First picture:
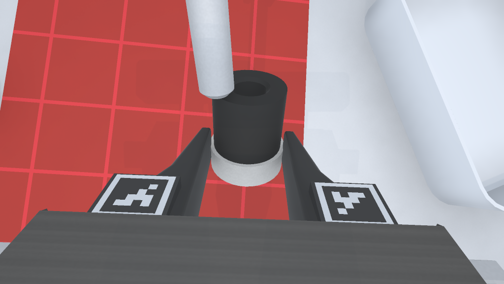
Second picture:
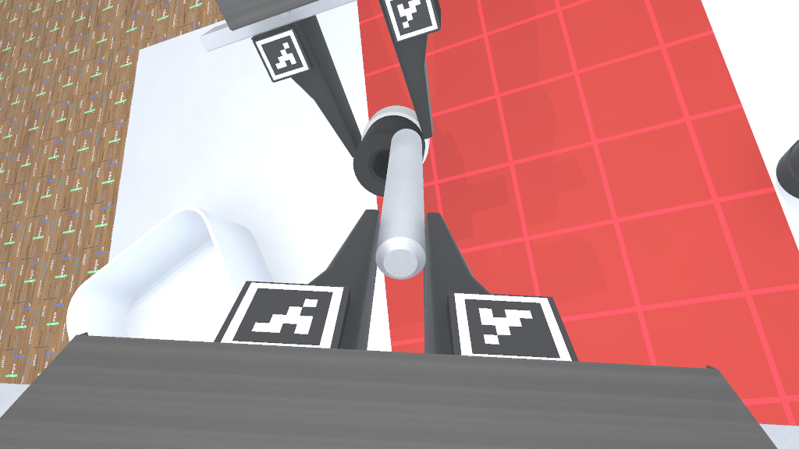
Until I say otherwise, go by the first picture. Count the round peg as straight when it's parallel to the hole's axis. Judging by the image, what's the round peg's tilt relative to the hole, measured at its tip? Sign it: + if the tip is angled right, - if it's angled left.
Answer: 4.4°
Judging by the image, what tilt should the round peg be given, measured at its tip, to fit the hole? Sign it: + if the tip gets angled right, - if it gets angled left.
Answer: -4.4°
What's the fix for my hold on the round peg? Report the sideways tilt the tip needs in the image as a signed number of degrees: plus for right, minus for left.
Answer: -4.4°
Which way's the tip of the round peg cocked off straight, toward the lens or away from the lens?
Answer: Toward
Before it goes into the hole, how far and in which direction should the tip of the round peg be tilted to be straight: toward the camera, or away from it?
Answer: 1.9° away from the camera
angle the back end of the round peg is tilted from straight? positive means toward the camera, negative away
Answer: -1.9°
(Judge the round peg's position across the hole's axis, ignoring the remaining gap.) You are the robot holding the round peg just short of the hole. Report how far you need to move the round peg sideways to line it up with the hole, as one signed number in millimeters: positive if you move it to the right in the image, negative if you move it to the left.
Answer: +11 mm
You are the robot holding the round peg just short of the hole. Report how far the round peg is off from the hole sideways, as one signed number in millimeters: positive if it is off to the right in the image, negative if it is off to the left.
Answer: -11 mm
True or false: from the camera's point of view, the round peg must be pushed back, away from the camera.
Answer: True
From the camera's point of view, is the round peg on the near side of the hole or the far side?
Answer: The near side.
